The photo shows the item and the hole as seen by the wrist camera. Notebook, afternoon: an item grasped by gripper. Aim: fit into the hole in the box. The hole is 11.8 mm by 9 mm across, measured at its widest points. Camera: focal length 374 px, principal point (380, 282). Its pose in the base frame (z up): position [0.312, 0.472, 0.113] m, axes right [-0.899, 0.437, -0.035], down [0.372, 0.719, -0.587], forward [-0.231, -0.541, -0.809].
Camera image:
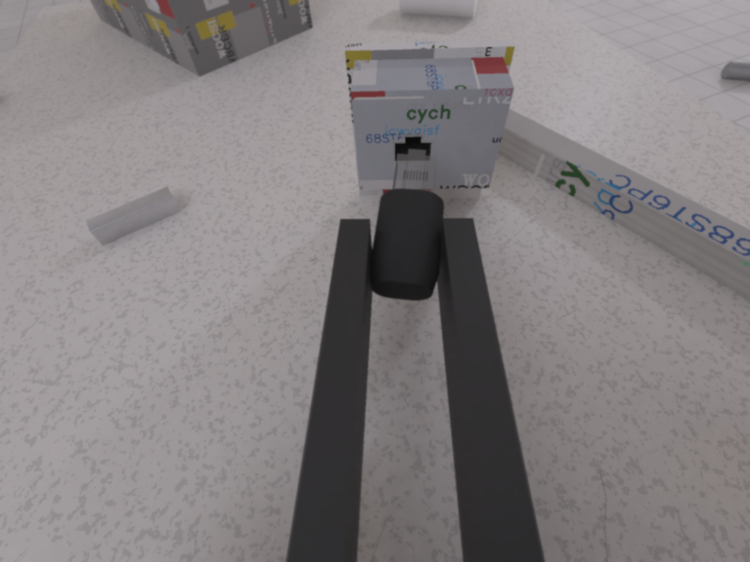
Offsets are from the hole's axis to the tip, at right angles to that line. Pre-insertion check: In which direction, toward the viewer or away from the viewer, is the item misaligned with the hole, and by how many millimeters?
Toward the viewer, 4.3 mm
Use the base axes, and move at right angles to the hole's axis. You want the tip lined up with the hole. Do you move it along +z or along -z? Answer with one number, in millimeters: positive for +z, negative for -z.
-4.3
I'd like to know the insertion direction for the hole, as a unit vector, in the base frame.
[-0.46, -0.89, 0.00]
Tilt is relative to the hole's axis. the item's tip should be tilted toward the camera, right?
no
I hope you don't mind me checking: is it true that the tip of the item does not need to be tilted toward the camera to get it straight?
Yes
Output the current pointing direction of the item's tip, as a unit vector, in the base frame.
[-0.55, -0.81, 0.20]
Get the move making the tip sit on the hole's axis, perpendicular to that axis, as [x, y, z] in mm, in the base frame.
[0.7, -0.4, -4.3]
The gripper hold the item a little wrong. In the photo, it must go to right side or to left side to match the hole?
Left side
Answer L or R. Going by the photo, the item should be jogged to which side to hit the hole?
L
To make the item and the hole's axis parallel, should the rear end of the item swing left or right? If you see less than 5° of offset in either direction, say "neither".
Right
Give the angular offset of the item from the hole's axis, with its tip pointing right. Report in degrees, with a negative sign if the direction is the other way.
7
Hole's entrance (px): (412, 151)
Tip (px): (416, 162)
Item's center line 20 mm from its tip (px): (410, 217)
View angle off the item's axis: 48°
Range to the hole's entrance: 13.2 cm
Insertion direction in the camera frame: [0.03, -0.81, 0.59]
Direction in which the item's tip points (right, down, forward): [0.13, -0.90, 0.41]
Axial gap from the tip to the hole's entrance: 11.5 mm
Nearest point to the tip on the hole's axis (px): (413, 174)
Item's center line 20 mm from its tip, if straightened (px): (418, 207)
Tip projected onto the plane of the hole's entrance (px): (415, 140)
